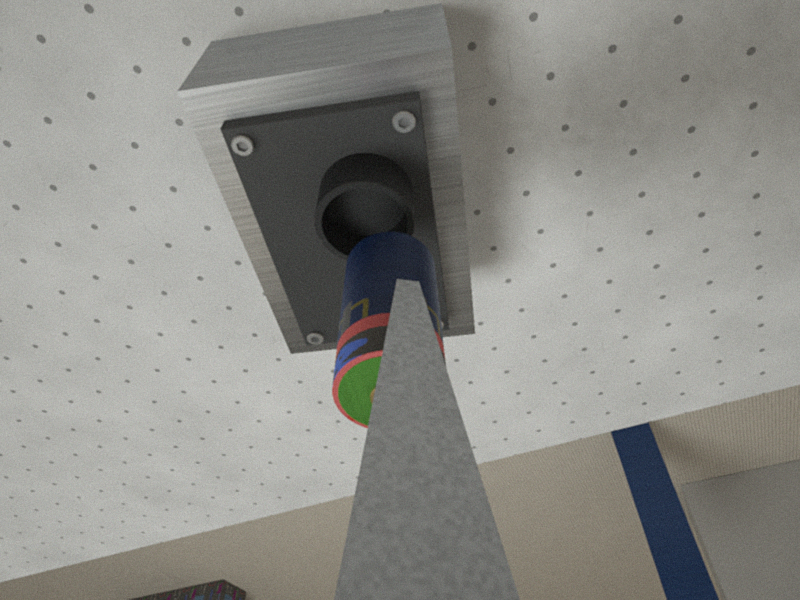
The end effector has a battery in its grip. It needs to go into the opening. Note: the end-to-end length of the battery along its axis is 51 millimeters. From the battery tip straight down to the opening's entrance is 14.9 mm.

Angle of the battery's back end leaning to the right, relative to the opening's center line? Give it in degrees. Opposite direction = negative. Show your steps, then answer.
Tip at (390, 269)
10 mm back along its center line: (390, 289)
If it were straight, that would be at (390, 292)
The difference has a component of 0.1 px to the left
At about 3.57 px/mm, that's 0.1 / 3.57 = 0.0 mm
Its back end leans asin(0.0 / 10) = 0° that way
Answer: 0

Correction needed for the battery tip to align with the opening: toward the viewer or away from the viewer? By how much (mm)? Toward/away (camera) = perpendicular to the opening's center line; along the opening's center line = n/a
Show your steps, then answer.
Tip at (390, 269), opening at (364, 225)
Gap along the axis ≈ 14.9 mm
Pushed straight in, it lands at (390, 238)
Its miss has a component of 12.1 px away from the viewer
Scale that way ≈ 2.61 px/mm
Offset = 12.1 / 2.61 = 4.6 mm
Answer: Toward, 4.6 mm

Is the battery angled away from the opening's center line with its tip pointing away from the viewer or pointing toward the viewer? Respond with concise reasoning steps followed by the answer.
Tip at (390, 269)
10 mm back along its center line: (390, 289)
If it were straight, that would be at (390, 292)
The difference has a component of 3.0 px toward the viewer
At about 2.64 px/mm, that's 3.0 / 2.64 = 1.1 mm
Its back end leans asin(1.1 / 10) = 6° that way, so its tip points away from the viewer
Answer: Away

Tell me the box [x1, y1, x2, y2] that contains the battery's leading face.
[346, 230, 434, 304]

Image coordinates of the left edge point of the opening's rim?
(321, 224)

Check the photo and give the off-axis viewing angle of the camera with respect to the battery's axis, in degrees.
34 degrees

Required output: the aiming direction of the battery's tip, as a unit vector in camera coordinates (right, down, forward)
[-0.01, -0.60, 0.80]
